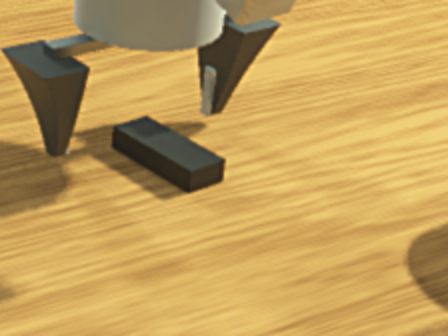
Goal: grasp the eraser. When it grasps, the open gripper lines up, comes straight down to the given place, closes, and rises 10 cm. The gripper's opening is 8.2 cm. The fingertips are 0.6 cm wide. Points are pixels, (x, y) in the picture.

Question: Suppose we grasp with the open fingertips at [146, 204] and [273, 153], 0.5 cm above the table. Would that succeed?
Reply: Yes
